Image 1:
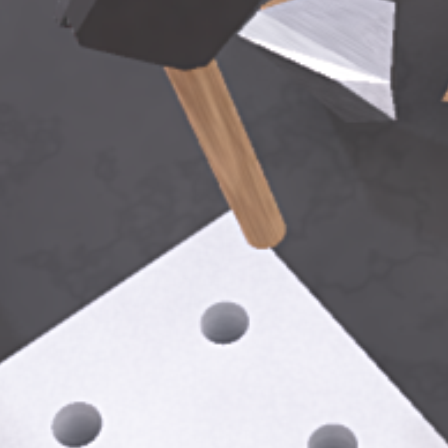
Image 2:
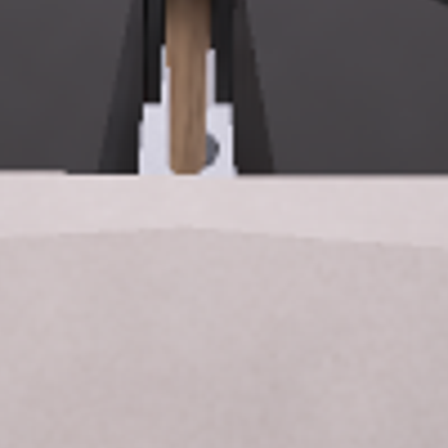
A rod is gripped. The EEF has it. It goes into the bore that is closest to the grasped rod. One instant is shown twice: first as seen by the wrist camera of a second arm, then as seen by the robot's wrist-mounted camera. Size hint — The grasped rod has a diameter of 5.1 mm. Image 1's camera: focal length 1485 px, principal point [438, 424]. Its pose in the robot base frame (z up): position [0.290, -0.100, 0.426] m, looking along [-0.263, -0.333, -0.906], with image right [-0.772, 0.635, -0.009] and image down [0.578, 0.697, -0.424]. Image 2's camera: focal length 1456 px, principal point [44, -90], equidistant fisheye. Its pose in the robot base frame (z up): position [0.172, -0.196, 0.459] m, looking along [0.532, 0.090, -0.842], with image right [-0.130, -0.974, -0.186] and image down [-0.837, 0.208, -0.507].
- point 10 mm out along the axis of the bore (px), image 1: [213, 283]
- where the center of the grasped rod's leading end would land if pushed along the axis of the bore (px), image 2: [196, 200]
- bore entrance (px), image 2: [197, 149]
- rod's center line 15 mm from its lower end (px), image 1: [232, 159]
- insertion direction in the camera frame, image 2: [0.19, 0.51, 0.84]
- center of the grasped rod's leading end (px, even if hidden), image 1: [266, 234]
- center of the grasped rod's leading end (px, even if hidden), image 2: [186, 163]
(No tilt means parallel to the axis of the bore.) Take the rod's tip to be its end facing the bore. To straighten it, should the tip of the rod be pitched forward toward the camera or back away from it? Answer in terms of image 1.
The tip should be pitched back away from the camera.
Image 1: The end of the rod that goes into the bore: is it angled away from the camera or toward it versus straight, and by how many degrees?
Toward the camera, 4.4°
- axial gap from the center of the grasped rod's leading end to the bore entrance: 15 mm
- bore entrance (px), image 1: [224, 322]
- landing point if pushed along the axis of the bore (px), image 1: [279, 297]
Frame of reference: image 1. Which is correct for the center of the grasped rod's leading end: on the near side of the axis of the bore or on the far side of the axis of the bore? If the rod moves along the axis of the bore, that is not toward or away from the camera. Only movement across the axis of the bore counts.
far side
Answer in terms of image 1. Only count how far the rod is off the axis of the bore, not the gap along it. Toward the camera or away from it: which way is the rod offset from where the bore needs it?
Away
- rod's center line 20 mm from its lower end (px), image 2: [187, 91]
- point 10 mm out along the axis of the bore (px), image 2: [191, 124]
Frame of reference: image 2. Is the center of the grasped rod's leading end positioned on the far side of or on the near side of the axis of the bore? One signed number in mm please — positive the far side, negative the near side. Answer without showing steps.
-8
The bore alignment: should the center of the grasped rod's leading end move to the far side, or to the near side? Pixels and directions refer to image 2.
far side
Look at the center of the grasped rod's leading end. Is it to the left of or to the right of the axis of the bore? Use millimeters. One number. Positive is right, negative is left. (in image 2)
-2
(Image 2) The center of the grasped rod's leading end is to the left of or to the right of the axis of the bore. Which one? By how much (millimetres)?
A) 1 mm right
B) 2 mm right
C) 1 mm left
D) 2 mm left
D
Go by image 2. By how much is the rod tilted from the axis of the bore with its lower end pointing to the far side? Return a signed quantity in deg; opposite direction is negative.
-4.5
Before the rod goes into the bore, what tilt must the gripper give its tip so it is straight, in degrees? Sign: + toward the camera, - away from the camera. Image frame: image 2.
-4.5°
